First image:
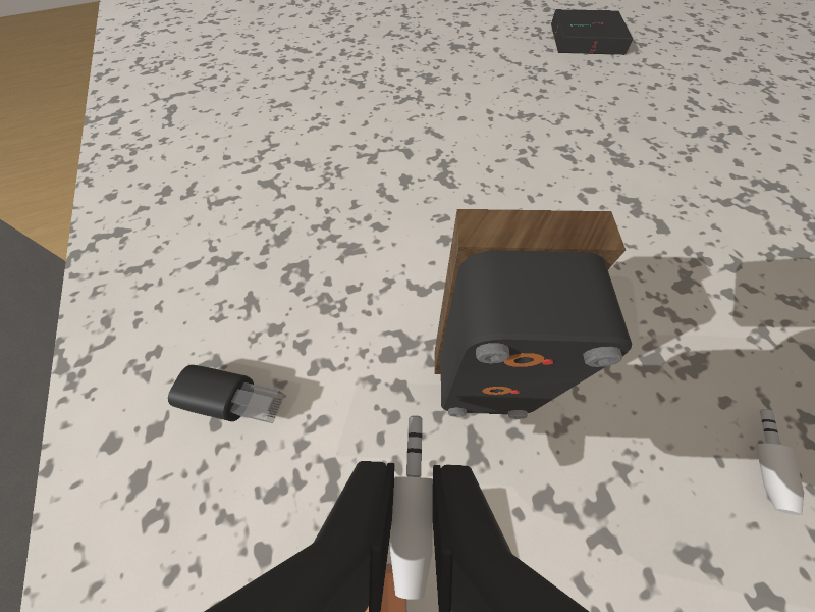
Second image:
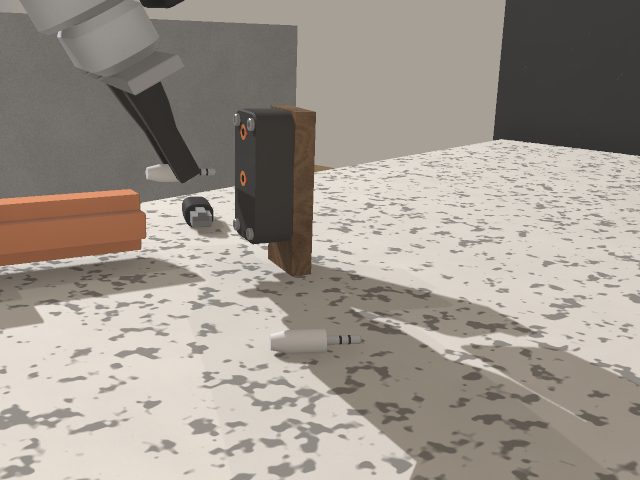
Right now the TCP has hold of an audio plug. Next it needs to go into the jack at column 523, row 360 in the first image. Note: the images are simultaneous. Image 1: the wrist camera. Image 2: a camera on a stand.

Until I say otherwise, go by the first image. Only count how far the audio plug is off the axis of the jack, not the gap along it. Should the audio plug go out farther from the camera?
No
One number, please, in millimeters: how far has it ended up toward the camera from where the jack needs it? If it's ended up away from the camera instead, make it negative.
-19.4 mm
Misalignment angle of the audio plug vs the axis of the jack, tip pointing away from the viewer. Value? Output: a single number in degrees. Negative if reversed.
1
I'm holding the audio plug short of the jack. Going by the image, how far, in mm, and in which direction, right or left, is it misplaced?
24.5 mm, left
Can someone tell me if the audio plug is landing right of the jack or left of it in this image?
It's landing left of it.
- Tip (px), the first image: (415,416)
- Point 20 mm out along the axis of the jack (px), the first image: (539,471)
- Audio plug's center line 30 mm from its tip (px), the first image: (410,564)
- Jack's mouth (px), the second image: (243,132)
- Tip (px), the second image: (215,171)
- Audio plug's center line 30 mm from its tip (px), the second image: (156,173)
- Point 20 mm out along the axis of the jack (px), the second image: (203,133)
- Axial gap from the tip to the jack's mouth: 7.5 mm
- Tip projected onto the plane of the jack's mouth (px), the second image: (229,171)
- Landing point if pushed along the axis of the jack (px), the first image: (416,387)
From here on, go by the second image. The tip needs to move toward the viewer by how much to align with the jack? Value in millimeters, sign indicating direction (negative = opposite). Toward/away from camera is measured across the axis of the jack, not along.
24.7
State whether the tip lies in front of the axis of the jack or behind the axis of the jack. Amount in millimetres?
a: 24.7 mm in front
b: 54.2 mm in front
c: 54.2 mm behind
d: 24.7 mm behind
d
